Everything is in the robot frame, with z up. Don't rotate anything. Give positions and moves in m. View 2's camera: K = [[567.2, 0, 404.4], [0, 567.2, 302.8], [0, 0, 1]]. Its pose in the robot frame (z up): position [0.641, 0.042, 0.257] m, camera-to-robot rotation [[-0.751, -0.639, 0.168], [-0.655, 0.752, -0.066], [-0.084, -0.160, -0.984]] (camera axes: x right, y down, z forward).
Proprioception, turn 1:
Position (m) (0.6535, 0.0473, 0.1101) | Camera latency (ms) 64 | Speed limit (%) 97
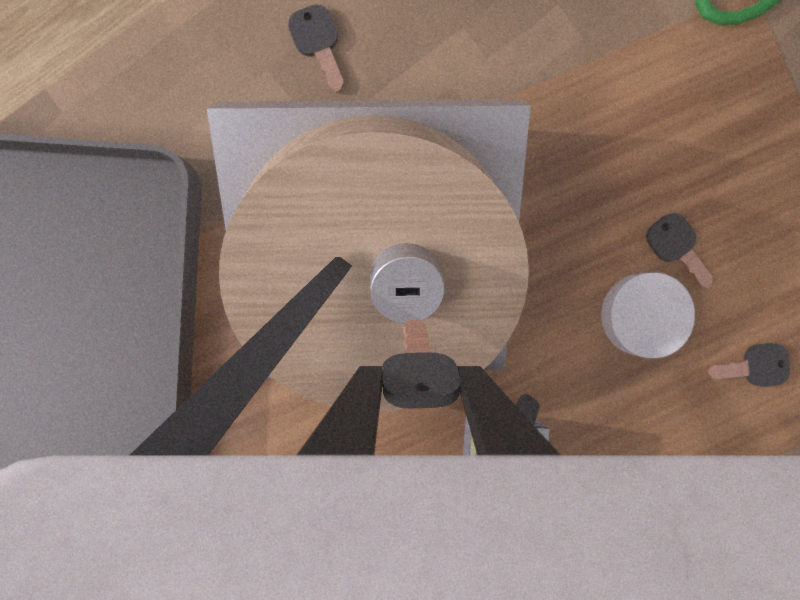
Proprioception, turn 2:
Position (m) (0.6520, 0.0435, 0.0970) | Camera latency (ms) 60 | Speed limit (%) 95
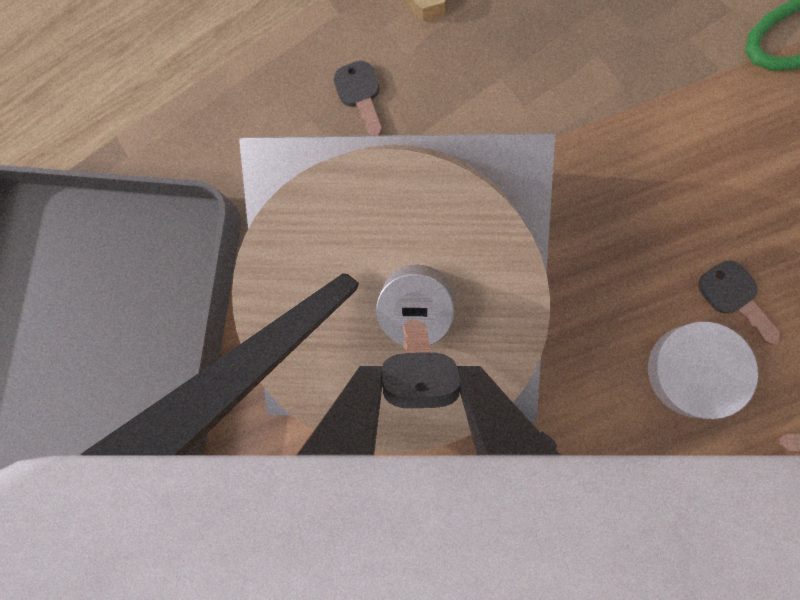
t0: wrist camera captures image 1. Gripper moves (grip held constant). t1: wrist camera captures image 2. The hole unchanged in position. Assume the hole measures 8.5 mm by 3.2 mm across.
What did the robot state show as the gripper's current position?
(0.6520, 0.0435, 0.0970)
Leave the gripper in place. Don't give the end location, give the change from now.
(0.0000, 0.0000, 0.0000)
